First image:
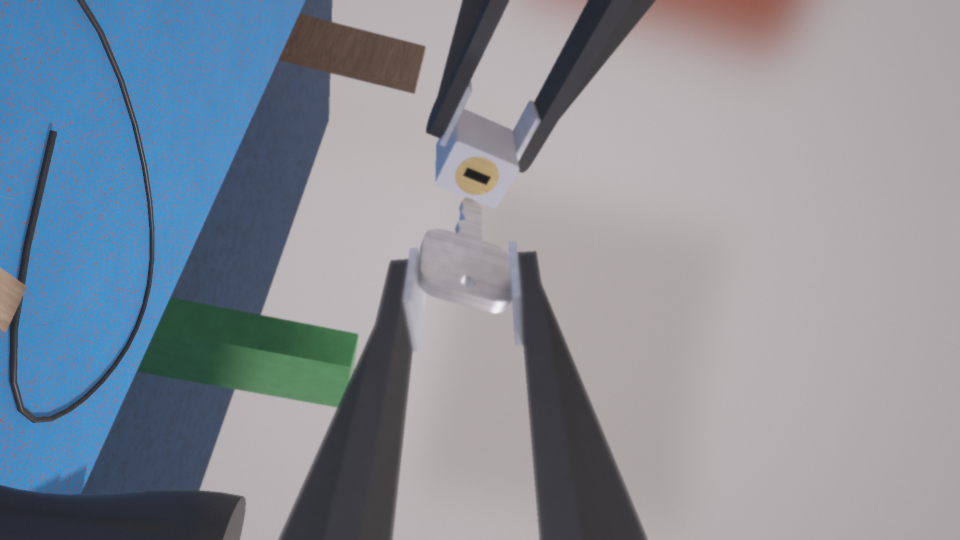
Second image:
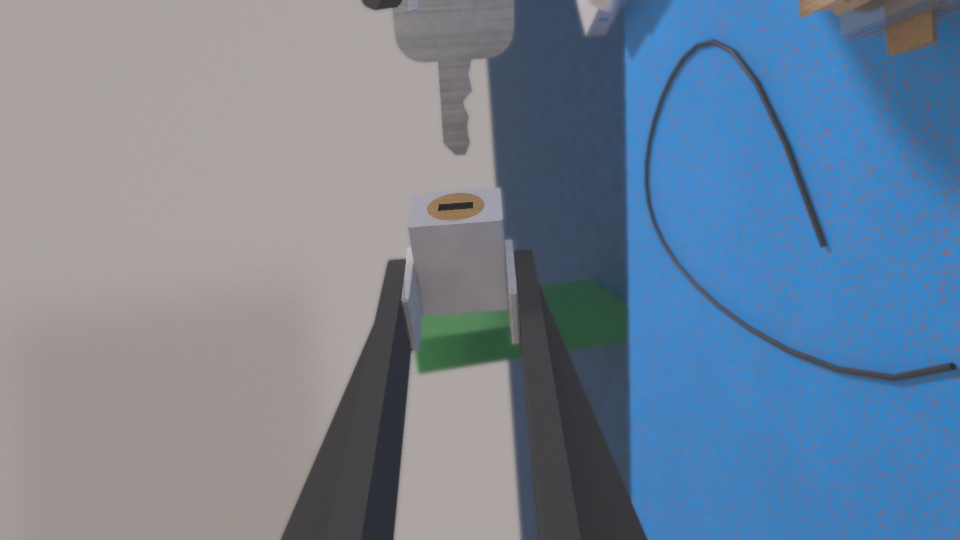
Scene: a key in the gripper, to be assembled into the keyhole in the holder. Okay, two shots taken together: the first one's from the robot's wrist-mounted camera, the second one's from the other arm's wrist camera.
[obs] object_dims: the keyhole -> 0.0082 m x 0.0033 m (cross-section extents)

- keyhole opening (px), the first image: (477, 176)
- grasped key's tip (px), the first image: (467, 201)
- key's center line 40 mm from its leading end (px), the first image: (465, 286)
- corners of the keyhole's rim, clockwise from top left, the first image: (467, 167), (491, 176), (486, 185), (462, 175)
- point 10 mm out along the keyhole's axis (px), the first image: (478, 193)
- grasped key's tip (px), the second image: (460, 152)
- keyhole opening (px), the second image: (455, 206)
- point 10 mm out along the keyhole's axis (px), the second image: (451, 167)
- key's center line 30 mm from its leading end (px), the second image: (453, 12)
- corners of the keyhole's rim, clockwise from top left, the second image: (438, 204), (473, 201), (473, 208), (437, 211)
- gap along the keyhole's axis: 12.2 mm
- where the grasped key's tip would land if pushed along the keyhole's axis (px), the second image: (465, 200)
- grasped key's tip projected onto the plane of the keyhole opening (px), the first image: (466, 180)
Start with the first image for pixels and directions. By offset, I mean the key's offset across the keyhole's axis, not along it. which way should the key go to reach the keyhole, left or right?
right
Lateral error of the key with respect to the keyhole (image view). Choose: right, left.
Left
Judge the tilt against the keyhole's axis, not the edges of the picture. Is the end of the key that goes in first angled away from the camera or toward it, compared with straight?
away
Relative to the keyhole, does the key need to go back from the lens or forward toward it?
Forward toward the lens, 1.2 mm.
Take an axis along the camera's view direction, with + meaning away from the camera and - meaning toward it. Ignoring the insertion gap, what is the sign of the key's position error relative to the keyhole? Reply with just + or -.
+
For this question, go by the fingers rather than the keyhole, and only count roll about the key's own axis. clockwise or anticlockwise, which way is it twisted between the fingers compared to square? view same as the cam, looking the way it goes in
clockwise
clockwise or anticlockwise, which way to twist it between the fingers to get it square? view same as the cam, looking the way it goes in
anticlockwise
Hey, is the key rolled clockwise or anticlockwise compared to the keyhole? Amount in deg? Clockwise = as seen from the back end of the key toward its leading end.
anticlockwise, 6°
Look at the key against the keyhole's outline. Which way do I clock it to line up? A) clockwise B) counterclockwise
A
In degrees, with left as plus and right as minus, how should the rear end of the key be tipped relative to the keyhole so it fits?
-2°
